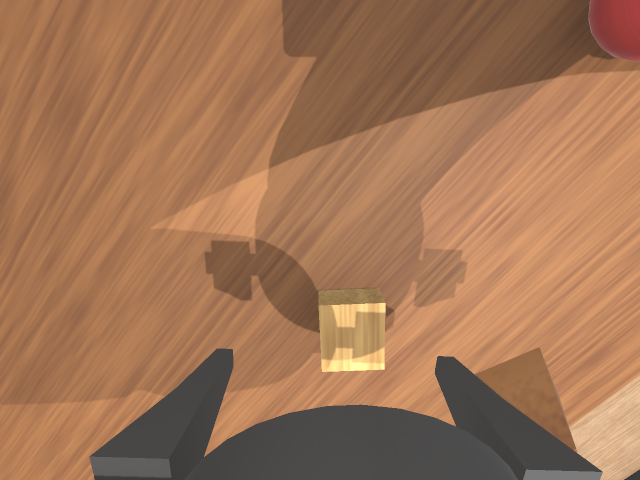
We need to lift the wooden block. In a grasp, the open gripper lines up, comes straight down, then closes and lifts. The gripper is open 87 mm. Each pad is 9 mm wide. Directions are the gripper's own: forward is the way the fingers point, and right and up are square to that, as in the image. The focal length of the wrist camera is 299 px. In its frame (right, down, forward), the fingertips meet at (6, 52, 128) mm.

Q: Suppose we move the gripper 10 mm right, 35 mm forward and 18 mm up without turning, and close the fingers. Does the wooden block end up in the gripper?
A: Yes.

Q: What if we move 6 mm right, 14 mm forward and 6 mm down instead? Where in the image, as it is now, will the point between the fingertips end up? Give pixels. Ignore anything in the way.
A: (345, 351)

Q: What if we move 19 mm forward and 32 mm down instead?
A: (329, 387)
